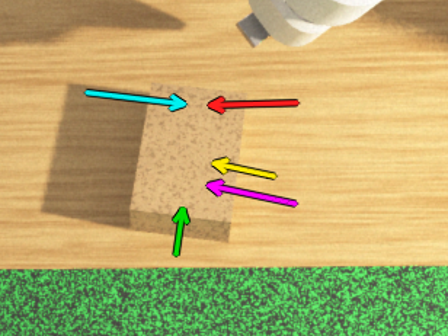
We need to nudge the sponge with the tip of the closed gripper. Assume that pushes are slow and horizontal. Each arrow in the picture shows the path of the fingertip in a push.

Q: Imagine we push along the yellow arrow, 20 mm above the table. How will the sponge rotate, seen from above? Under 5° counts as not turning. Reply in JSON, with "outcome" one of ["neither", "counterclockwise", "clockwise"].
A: {"outcome": "neither"}
